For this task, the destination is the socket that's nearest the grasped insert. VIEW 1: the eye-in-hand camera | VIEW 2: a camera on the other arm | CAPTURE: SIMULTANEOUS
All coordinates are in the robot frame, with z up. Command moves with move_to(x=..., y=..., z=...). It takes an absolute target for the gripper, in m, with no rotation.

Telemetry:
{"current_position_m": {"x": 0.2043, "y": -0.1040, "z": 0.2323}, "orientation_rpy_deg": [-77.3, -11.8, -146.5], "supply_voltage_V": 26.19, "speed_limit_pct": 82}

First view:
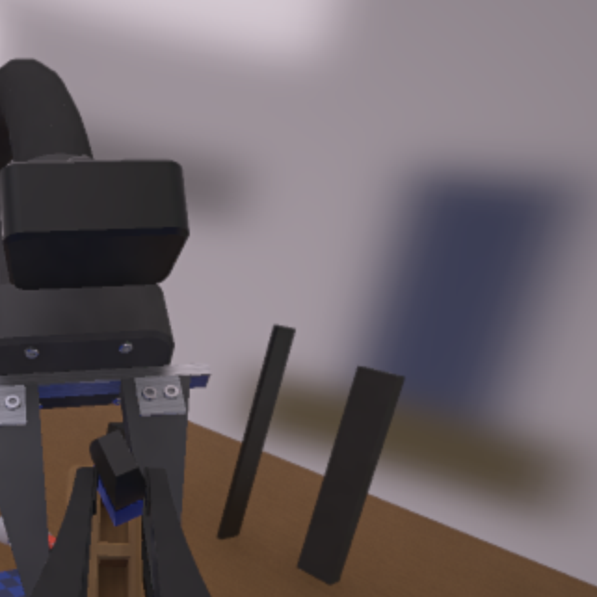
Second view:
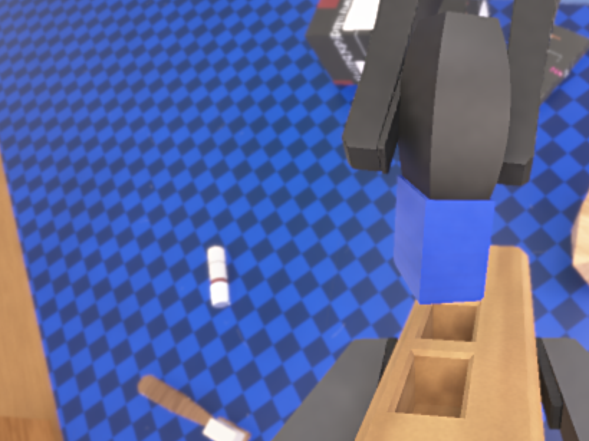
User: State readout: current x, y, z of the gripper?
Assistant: {"x": 0.2043, "y": -0.1040, "z": 0.2323}
